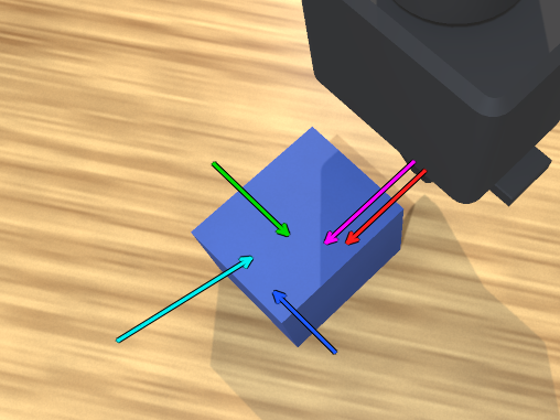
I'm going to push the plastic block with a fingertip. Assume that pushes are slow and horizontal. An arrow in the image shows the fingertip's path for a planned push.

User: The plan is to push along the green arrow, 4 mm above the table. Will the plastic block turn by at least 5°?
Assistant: No.
